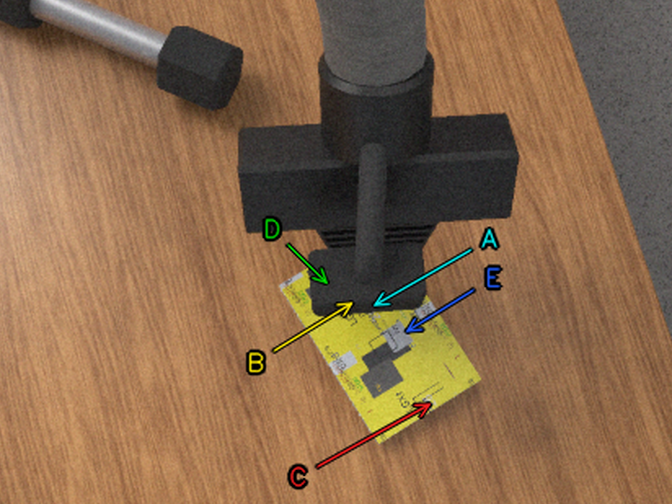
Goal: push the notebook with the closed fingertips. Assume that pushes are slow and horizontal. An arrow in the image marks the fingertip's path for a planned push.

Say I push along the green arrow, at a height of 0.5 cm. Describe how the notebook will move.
It slides along with almost no turn.
